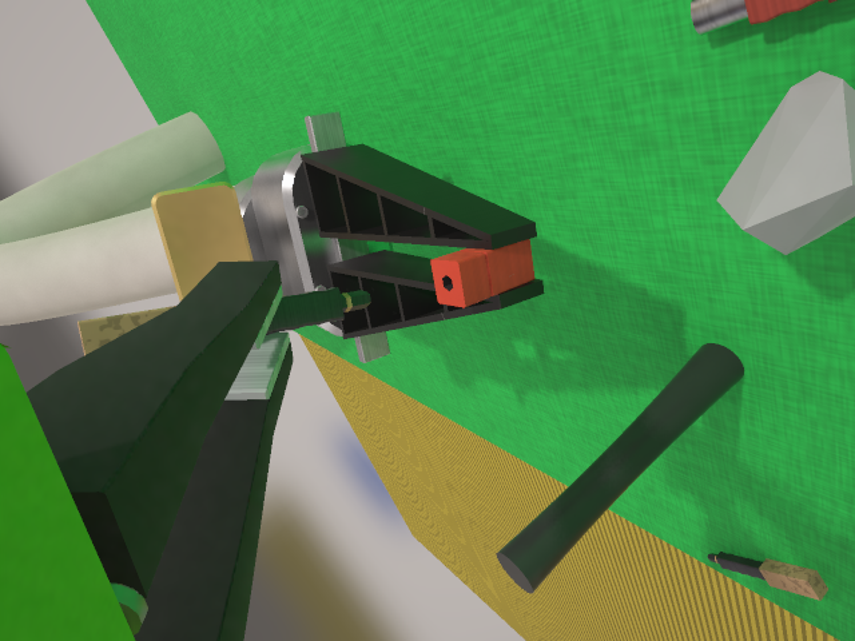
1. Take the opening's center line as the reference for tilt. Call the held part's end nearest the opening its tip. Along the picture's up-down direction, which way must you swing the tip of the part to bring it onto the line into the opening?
Upward

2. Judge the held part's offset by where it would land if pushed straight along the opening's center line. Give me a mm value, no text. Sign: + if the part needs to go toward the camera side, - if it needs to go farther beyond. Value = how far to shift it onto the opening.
-3

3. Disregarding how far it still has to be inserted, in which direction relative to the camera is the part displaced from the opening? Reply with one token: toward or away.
toward

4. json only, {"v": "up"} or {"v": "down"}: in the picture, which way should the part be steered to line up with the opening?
{"v": "down"}

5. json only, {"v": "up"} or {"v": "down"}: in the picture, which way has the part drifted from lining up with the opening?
{"v": "up"}
